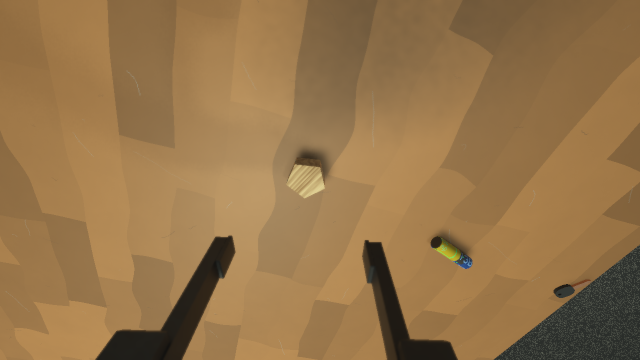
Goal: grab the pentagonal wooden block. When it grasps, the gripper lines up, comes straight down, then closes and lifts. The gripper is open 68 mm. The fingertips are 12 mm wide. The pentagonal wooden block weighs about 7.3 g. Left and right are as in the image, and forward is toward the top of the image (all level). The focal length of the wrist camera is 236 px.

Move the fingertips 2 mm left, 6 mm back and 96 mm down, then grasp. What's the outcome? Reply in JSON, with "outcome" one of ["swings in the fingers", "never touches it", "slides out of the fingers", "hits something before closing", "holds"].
{"outcome": "holds"}

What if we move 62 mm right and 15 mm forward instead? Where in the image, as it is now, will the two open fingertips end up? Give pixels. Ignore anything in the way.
(355, 223) and (492, 227)

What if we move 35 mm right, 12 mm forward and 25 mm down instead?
(304, 198) and (418, 202)

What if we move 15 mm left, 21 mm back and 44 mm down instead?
(239, 221) and (331, 224)

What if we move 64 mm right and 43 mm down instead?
(348, 199) and (448, 202)
